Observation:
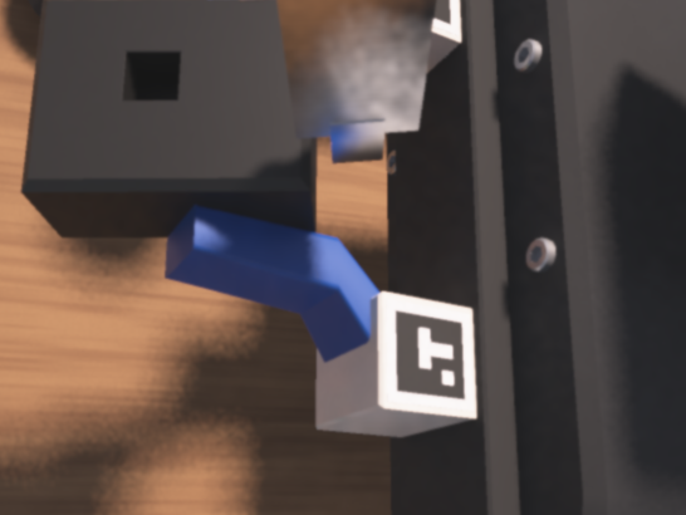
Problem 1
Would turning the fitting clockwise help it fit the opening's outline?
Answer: Yes.
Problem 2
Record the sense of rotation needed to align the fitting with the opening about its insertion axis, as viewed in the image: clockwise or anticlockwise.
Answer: clockwise
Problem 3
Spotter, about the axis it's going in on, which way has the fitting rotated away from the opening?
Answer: Counterclockwise
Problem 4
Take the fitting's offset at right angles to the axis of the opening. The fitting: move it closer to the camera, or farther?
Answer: Farther
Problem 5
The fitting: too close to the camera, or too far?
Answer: Too close
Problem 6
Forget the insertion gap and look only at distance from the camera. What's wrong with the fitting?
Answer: Too close to the camera.
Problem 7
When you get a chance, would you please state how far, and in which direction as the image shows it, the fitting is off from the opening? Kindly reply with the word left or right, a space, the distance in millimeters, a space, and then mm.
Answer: right 24.2 mm
